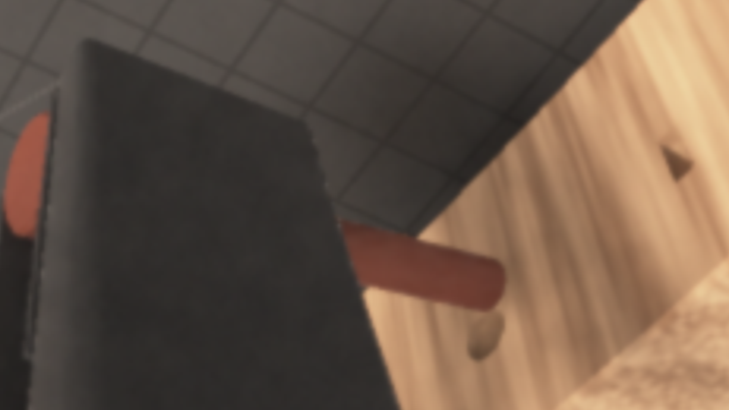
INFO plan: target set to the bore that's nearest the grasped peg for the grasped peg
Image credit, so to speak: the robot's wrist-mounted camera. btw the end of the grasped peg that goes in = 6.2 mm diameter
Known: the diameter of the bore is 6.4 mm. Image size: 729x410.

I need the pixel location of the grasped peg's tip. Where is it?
[486, 285]
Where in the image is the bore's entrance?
[485, 334]
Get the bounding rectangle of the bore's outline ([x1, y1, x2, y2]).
[467, 308, 504, 360]
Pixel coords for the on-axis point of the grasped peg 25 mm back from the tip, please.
[304, 241]
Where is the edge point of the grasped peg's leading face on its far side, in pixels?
[470, 278]
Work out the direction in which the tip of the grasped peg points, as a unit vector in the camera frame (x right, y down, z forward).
[0.85, 0.25, 0.47]
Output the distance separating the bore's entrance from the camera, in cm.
15.0 cm
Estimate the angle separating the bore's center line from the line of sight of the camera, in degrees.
56.5
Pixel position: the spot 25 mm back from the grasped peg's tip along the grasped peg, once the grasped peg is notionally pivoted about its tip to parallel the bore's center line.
[305, 192]
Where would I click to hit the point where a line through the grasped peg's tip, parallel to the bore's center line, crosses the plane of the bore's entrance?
[507, 295]
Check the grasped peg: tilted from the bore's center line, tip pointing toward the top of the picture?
Yes
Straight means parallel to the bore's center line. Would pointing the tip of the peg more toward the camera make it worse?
No
